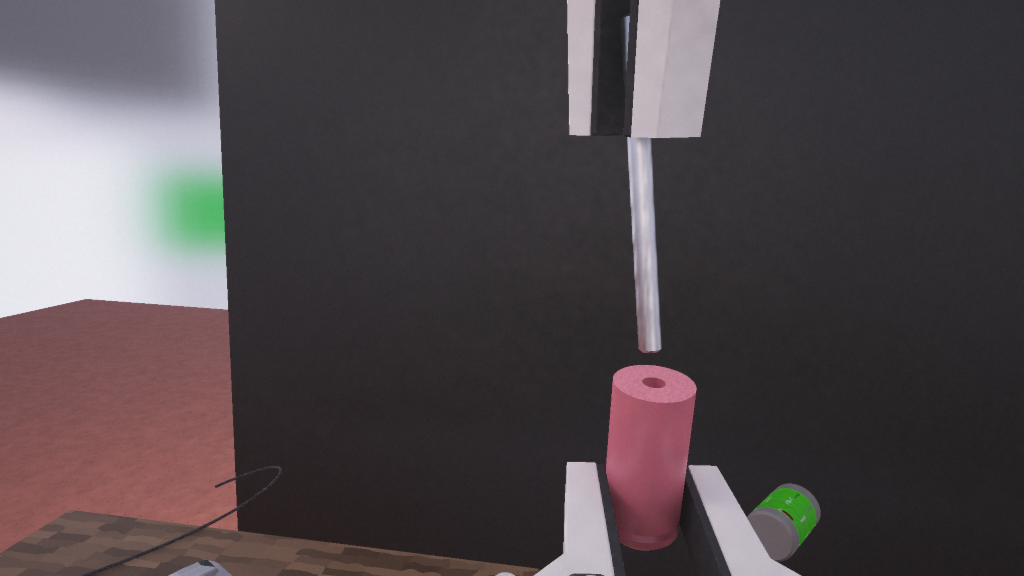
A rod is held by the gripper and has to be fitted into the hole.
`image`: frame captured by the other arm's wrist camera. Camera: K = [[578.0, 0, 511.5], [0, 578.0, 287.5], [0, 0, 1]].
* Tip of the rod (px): (650, 351)
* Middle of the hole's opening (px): (654, 382)
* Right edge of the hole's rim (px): (666, 384)
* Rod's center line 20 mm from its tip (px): (645, 258)
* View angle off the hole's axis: 63.9°
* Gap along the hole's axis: 7.3 mm
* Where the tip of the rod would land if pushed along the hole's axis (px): (647, 381)
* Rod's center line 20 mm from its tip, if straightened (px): (659, 261)

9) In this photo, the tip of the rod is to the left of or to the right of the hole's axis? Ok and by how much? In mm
1.5 mm left

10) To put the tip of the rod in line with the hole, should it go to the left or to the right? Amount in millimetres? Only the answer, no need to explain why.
1.5 mm right

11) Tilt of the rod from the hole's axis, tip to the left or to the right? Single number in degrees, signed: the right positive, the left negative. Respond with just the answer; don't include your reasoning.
8.2

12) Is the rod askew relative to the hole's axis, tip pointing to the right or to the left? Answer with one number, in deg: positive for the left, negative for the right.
-8.2

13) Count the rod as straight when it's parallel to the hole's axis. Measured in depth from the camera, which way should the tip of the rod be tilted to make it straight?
Away from the camera

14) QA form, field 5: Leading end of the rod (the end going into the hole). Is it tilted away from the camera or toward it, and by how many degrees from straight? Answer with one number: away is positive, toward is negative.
-8.0°

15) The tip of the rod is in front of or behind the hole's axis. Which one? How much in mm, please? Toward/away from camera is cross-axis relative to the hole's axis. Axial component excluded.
0.1 mm behind
